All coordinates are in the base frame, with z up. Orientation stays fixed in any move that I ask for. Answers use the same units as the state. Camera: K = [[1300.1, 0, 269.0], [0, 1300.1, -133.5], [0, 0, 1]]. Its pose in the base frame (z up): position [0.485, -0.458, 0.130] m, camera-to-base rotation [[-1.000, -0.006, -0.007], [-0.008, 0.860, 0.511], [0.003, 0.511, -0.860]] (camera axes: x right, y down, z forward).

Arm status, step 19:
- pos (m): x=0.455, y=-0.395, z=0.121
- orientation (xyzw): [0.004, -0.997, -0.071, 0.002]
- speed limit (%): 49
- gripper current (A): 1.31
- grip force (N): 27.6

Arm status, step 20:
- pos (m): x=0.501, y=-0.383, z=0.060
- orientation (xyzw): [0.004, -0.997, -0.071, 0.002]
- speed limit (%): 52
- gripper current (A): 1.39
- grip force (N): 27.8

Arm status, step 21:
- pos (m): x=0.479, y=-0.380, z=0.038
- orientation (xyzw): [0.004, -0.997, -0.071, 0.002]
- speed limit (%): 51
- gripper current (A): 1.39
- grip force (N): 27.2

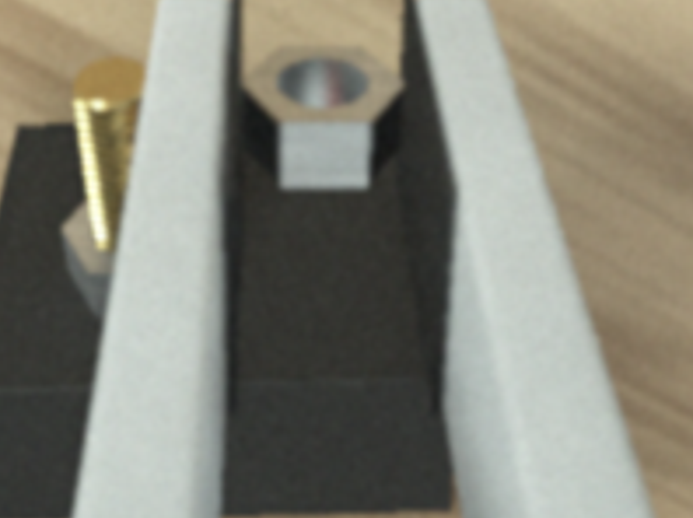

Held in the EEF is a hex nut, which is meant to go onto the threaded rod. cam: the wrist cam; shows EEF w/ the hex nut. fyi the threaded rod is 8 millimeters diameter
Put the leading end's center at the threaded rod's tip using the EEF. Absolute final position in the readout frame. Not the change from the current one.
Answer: x=0.499, y=-0.378, z=0.026
